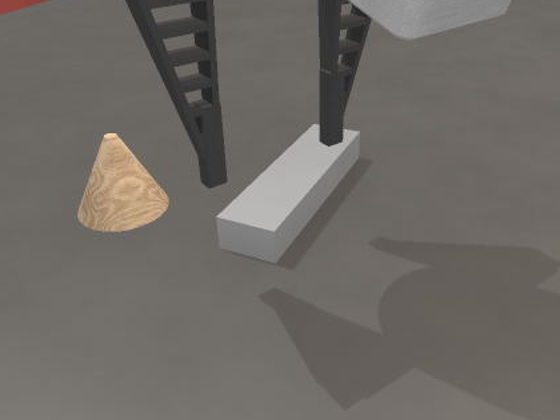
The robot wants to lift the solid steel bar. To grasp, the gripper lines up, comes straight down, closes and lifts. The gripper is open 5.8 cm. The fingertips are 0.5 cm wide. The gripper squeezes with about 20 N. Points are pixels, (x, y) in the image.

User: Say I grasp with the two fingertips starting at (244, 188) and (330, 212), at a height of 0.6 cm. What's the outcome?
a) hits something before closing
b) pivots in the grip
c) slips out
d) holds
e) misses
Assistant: d
